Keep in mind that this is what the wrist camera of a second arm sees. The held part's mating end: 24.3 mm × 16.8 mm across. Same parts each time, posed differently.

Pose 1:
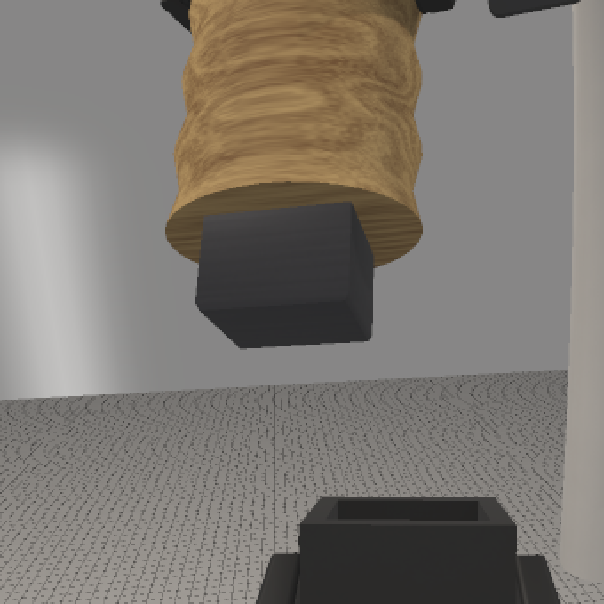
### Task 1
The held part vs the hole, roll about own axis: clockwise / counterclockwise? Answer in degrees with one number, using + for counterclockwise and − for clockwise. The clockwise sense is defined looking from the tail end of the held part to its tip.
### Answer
-9
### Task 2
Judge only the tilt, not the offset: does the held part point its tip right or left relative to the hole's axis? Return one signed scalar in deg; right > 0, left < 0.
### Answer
-2
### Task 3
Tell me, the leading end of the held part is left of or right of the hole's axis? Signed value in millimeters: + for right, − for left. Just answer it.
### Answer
-19.4
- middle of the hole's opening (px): [407, 509]
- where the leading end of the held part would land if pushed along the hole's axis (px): [289, 508]
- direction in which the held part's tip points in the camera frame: [-0.01, 0.97, -0.26]
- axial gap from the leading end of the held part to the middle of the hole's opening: 29.7 mm

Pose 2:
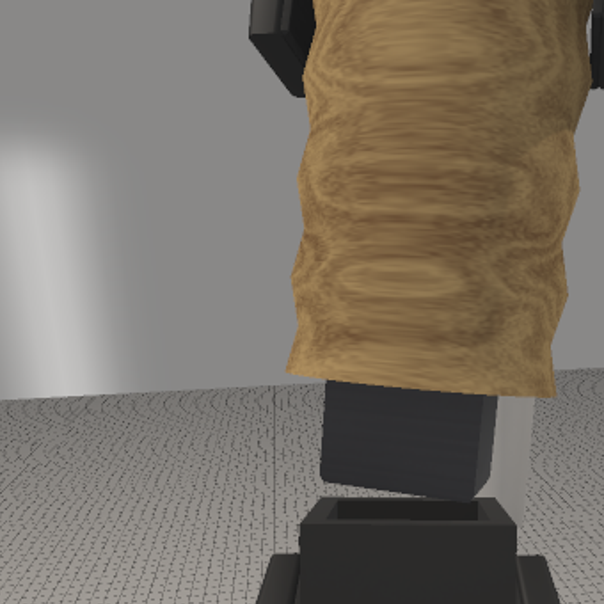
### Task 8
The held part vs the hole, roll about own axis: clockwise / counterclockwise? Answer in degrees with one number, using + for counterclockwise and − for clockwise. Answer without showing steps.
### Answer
-15
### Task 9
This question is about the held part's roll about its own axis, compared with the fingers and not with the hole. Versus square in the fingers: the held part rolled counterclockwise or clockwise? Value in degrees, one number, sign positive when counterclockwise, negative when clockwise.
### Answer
0
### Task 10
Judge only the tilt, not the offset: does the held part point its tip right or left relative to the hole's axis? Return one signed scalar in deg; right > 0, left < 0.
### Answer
-5
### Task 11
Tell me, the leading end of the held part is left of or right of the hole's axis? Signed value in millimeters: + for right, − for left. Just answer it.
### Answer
0.0
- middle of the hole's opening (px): [407, 509]
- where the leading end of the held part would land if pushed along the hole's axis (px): [407, 509]
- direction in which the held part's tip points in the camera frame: [-0.08, 0.99, 0.12]
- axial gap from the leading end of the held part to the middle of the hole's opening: 4.3 mm

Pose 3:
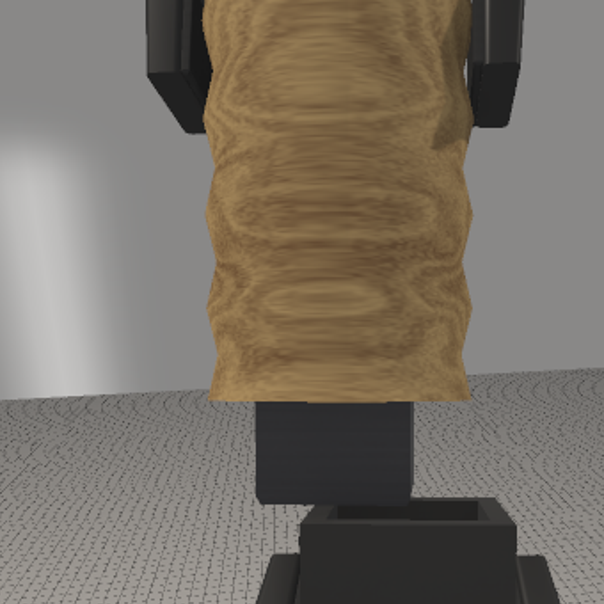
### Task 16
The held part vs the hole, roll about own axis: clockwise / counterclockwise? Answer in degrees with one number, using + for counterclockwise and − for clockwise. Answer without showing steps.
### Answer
-2
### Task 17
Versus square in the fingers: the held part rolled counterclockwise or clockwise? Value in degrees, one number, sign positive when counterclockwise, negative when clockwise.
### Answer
0
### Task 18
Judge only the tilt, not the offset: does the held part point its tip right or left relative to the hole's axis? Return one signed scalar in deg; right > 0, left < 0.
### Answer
0
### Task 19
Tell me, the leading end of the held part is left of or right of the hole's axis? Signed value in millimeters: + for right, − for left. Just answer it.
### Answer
-11.2
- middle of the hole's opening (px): [407, 509]
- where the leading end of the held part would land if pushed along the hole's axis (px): [340, 505]
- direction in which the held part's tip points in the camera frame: [0.00, 1.00, 0.06]
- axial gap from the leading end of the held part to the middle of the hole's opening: 1.4 mm

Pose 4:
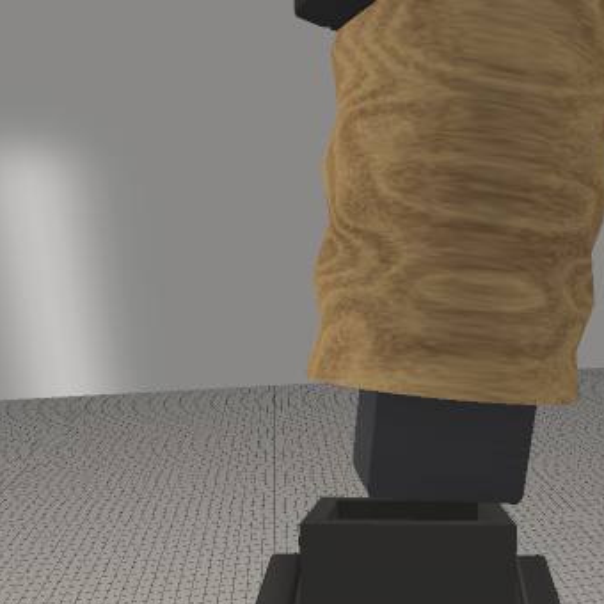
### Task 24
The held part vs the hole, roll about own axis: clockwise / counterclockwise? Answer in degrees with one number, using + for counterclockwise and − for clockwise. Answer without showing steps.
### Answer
13
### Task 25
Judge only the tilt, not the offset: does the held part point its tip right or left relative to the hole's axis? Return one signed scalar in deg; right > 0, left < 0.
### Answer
-6
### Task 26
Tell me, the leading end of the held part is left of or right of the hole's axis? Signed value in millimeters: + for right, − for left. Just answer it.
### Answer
4.0
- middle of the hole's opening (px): [407, 509]
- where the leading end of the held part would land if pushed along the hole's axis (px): [432, 510]
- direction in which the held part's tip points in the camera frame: [-0.10, 0.98, 0.18]
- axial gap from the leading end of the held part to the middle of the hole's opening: 3.9 mm

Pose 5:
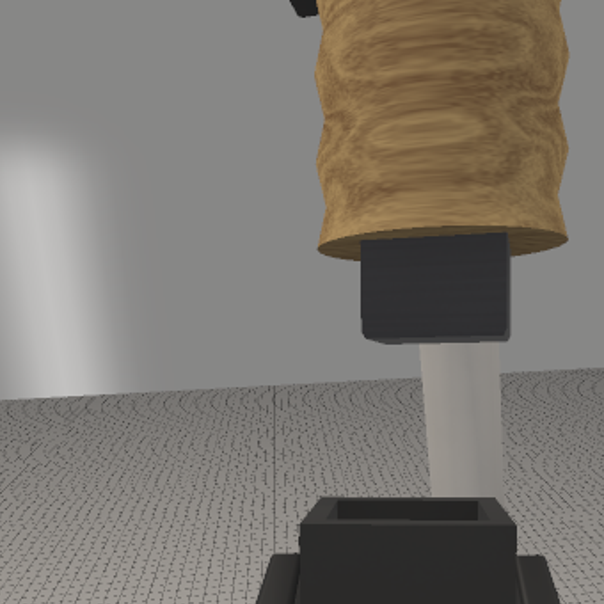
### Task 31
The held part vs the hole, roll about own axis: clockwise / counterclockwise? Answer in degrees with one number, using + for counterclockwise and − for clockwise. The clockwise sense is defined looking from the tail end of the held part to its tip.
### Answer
-11
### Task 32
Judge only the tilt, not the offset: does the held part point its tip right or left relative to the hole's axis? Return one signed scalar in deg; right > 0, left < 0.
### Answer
1
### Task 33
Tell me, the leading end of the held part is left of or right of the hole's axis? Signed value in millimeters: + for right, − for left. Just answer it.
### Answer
5.3
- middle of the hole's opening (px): [407, 509]
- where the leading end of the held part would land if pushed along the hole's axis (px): [438, 498]
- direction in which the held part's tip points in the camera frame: [0.01, 1.00, 0.06]
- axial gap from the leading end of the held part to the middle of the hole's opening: 28.3 mm

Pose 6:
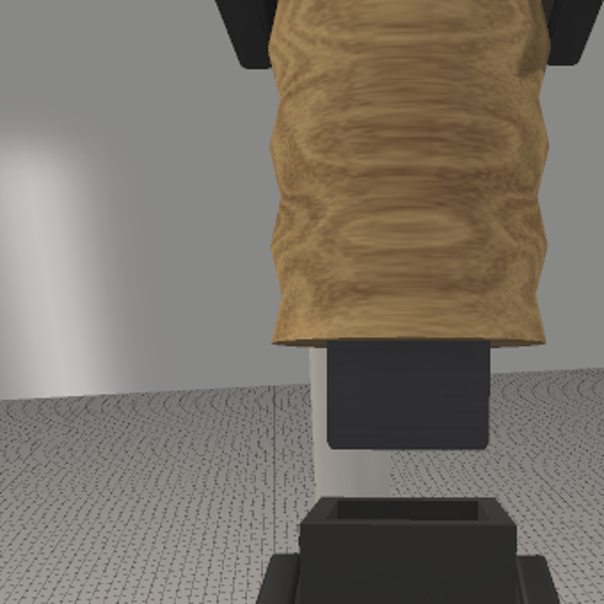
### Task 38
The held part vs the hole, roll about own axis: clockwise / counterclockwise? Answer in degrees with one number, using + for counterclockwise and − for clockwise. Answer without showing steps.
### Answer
0
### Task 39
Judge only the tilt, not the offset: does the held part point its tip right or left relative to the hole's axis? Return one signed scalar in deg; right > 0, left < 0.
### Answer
0
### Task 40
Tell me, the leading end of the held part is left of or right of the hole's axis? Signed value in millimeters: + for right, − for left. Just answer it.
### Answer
0.0
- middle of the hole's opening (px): [407, 509]
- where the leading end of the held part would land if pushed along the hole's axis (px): [407, 509]
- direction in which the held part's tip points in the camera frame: [0.00, 1.00, 0.06]
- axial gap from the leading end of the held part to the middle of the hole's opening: 10.5 mm
